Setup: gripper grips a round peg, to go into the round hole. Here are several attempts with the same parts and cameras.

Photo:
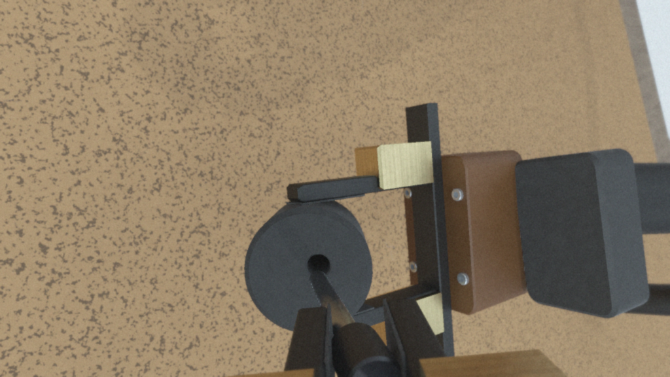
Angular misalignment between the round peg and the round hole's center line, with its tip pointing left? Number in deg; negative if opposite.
10

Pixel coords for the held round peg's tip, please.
(318, 279)

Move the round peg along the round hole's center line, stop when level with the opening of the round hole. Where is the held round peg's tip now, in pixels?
(318, 273)

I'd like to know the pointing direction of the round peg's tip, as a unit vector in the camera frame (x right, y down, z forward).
[-0.17, -0.05, 0.98]

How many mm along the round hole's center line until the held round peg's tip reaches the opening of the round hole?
Hard to tell when looking along the axis: roughly 1 to 16 mm. A side view would help.

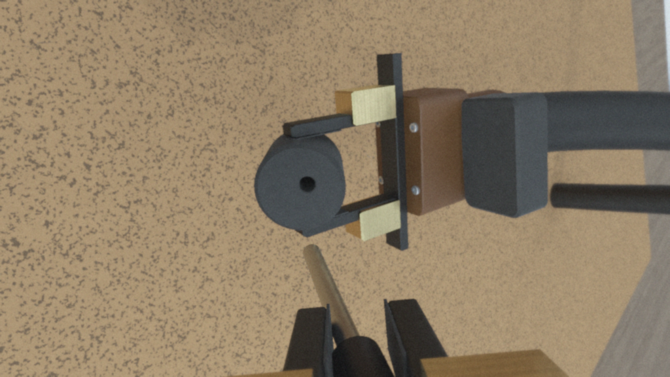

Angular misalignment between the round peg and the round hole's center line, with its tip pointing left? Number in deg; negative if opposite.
11

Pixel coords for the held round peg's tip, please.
(311, 252)

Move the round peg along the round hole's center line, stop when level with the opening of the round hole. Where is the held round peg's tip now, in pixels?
(316, 186)

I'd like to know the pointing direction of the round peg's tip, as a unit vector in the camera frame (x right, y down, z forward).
[-0.21, -0.26, 0.94]

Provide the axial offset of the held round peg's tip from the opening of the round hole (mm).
67.5 mm

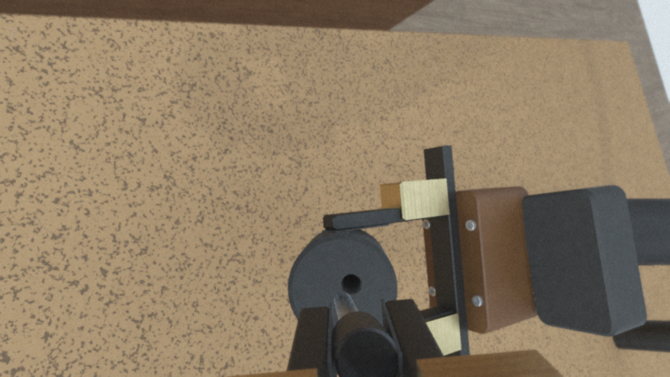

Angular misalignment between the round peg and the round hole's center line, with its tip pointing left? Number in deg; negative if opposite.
5

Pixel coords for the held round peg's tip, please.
(342, 300)

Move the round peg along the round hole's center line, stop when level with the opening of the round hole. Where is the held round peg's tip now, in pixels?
(344, 281)

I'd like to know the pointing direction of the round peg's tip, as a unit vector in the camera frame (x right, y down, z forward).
[-0.04, 0.12, 0.99]

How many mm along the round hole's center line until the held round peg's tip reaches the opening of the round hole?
Hard to tell when looking along the axis: roughly 24 to 42 mm. A side view would help.

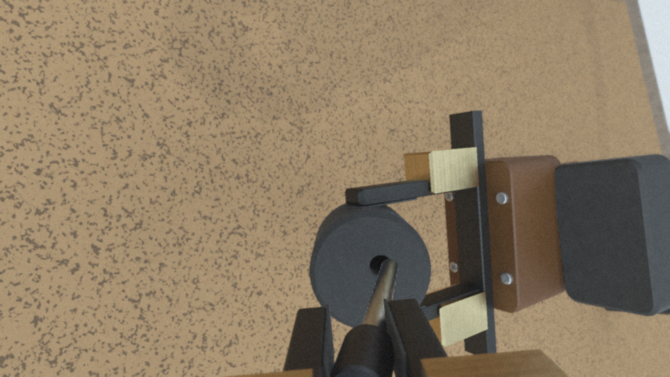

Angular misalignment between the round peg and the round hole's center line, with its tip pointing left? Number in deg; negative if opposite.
-11

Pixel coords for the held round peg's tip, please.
(389, 267)

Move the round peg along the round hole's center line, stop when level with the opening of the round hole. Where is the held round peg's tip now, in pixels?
(384, 256)

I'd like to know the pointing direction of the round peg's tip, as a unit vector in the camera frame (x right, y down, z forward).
[0.21, -0.13, 0.97]

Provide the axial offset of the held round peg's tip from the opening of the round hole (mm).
14.3 mm

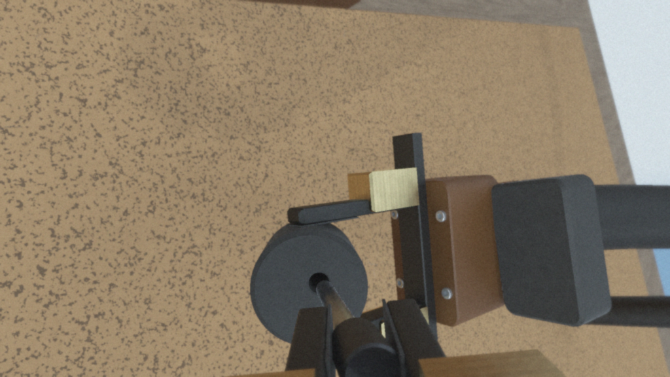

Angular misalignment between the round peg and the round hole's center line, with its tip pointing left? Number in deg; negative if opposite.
5

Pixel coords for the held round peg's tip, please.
(324, 289)

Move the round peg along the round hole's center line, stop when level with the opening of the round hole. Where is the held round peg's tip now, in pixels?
(322, 275)

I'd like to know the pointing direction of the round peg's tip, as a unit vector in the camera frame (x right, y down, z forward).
[-0.13, 0.03, 0.99]

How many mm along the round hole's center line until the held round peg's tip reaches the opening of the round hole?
Hard to tell when looking along the axis: roughly 13 to 30 mm. A side view would help.

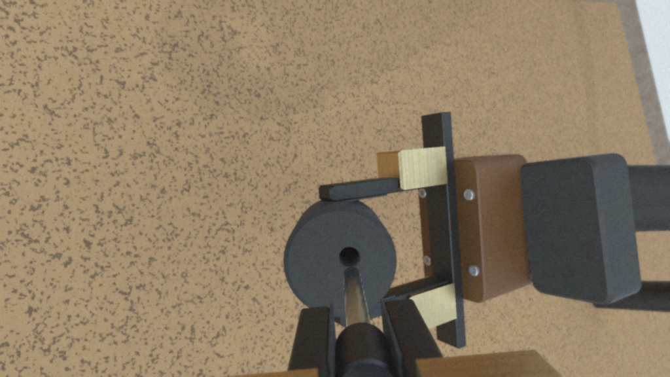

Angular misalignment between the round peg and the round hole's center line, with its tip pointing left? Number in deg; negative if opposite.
0

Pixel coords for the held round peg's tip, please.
(351, 275)

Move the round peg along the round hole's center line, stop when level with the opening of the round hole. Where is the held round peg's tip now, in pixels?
(349, 257)

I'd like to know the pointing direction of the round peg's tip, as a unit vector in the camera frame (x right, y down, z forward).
[0.01, -0.07, 1.00]

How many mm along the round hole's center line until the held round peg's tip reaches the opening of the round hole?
Hard to tell when looking along the axis: roughly 19 to 36 mm. A side view would help.

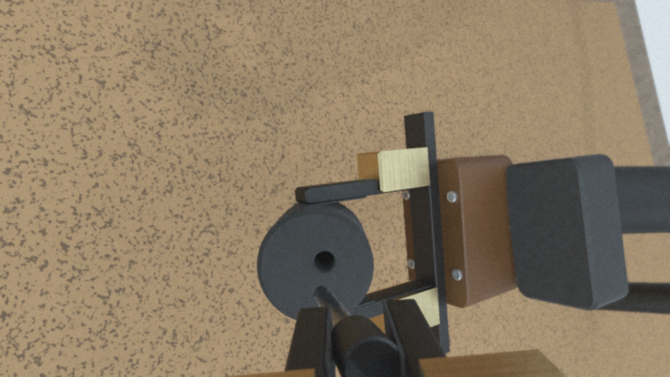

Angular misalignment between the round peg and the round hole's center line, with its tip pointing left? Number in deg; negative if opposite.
9

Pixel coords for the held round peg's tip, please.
(322, 294)

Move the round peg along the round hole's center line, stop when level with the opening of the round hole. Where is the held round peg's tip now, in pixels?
(324, 276)

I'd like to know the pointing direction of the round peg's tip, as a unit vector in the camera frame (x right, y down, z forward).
[-0.14, 0.06, 0.99]

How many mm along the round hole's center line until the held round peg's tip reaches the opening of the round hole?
Hard to tell when looking along the axis: roughly 15 to 31 mm. A side view would help.

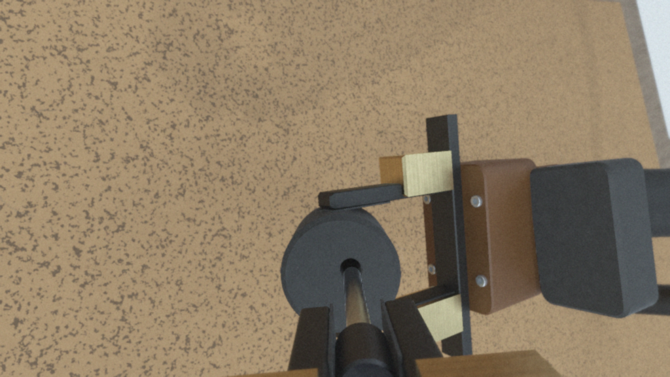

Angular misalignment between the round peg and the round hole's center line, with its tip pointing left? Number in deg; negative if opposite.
0

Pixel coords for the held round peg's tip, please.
(351, 275)

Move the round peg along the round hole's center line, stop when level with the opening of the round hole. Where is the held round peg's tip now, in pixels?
(350, 263)

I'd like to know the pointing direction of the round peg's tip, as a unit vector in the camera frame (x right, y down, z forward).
[0.01, -0.07, 1.00]

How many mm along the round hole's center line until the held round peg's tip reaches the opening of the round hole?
Hard to tell when looking along the axis: roughly 10 to 26 mm. A side view would help.
